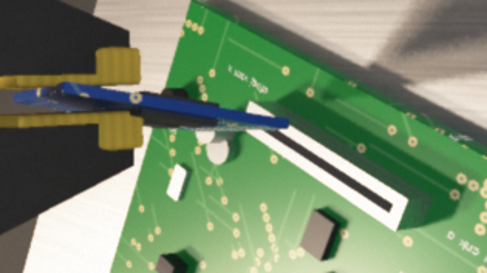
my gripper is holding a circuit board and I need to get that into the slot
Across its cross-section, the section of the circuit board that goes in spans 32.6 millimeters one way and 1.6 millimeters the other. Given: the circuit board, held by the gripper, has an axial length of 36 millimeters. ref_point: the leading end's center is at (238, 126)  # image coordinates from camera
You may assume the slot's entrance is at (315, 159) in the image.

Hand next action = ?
Tilt the circuit board's rear end 10° down in the image and 18° towards the camera, pivoting on its leading end. Roll it 26° clockwise, as seen from its rear end. Shift the circuit board 6 mm down in the image and 3 mm towards the camera. Then push it straight in.

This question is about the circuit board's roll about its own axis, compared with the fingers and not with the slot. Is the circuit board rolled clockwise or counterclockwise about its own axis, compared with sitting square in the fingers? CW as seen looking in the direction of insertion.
counterclockwise

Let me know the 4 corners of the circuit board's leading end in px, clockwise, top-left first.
(198, 123), (290, 119), (289, 129), (197, 132)

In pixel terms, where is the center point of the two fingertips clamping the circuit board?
(108, 98)

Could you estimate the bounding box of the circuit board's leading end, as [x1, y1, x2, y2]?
[197, 119, 290, 132]

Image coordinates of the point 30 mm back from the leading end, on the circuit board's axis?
(68, 98)

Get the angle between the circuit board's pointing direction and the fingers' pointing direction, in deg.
25°

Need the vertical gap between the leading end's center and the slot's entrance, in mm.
16 mm

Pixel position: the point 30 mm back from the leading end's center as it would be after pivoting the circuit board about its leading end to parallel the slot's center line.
(94, 128)

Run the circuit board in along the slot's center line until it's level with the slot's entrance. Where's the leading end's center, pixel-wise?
(302, 125)
